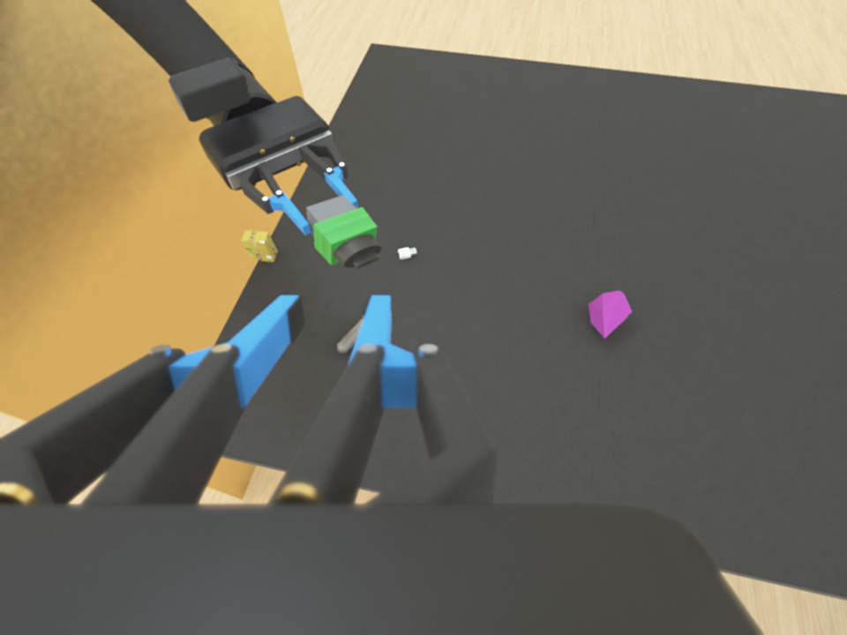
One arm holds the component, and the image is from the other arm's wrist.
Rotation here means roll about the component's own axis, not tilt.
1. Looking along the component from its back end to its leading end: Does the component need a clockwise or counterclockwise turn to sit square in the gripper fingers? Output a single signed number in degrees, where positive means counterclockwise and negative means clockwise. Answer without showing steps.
-10
